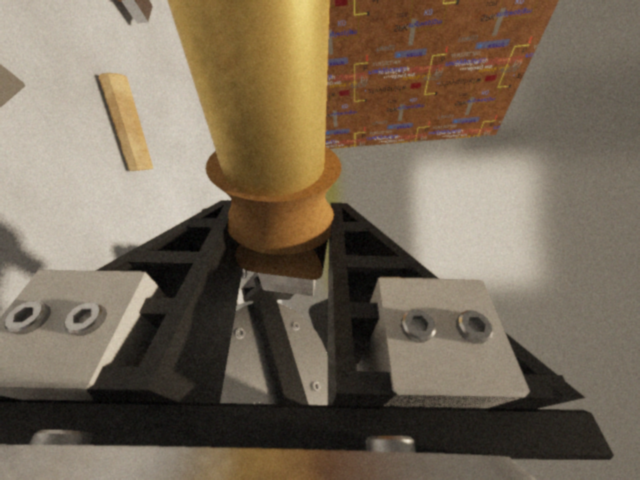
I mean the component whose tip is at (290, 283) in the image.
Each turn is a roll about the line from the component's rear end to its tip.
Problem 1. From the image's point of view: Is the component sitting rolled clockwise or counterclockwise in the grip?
clockwise

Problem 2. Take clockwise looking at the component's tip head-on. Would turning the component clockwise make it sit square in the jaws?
yes
